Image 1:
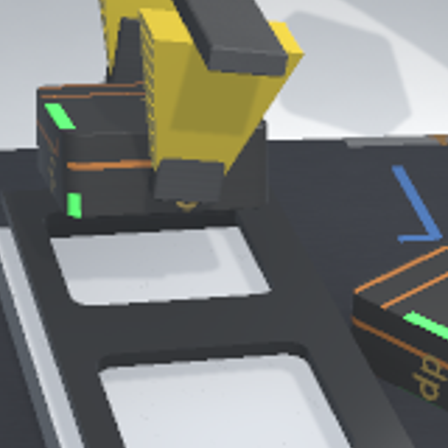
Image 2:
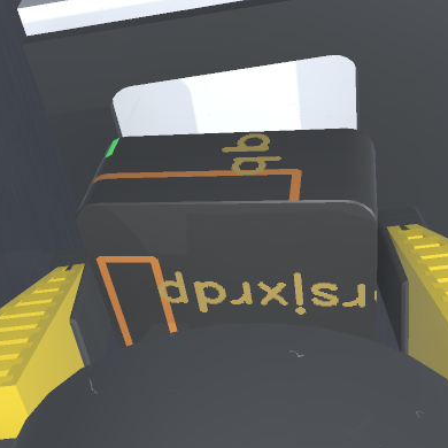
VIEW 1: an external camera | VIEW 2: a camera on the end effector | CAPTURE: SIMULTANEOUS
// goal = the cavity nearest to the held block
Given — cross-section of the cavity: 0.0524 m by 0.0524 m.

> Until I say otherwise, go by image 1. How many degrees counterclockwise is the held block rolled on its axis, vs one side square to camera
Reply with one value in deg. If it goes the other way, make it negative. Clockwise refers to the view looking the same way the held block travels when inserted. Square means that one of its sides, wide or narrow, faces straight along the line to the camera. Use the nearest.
11
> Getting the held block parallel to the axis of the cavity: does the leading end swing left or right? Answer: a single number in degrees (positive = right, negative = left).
-2
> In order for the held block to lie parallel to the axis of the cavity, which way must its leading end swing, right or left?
Left
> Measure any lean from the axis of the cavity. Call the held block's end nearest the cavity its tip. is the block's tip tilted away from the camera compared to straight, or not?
no
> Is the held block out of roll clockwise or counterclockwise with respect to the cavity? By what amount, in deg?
Clockwise, 1°
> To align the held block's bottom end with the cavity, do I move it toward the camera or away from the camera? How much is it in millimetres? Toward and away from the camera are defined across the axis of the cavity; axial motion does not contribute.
Toward, 0.4 mm
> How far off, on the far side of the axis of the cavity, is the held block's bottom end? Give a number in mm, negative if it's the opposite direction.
0.4
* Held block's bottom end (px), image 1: [149, 185]
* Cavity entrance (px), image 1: [157, 251]
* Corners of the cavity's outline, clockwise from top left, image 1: [40, 212], [232, 201], [278, 292], [74, 306]
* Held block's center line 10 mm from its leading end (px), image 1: [149, 147]
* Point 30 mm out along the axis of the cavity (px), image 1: [160, 146]
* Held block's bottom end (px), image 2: [247, 235]
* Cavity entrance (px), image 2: [245, 173]
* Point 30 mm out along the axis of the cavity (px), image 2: [253, 263]
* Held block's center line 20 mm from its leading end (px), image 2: [234, 305]
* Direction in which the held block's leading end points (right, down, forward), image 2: [0.17, -0.65, 0.74]
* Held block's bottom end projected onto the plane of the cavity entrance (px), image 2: [242, 181]
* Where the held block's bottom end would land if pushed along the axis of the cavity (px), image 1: [148, 250]
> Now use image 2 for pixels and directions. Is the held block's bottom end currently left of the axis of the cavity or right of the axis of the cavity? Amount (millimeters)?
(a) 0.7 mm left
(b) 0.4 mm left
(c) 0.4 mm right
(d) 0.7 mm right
a
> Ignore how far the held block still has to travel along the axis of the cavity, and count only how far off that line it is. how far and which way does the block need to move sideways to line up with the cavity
0.7 mm right
